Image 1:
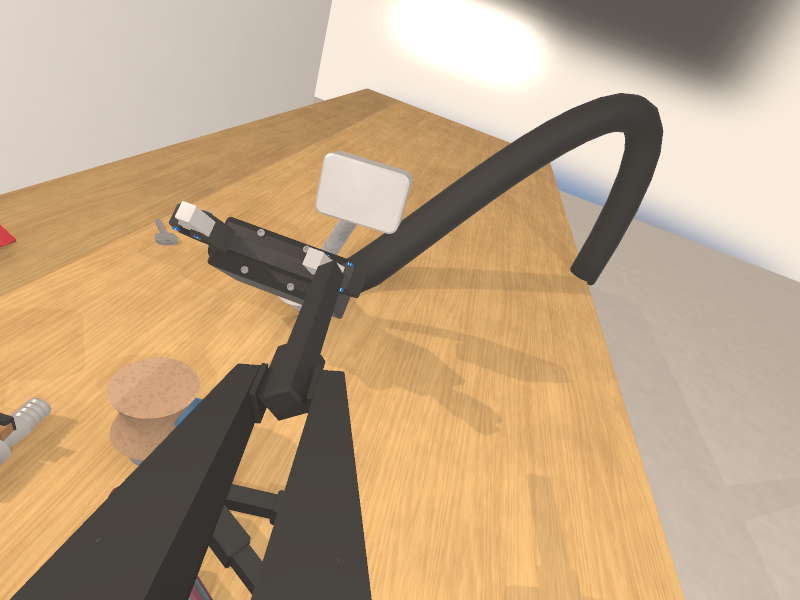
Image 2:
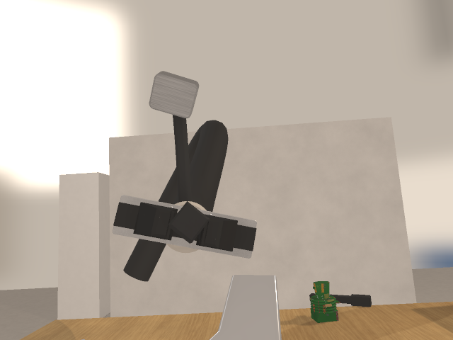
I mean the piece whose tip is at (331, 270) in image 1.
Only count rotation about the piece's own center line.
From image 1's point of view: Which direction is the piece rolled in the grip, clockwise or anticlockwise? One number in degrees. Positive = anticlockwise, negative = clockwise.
27.2
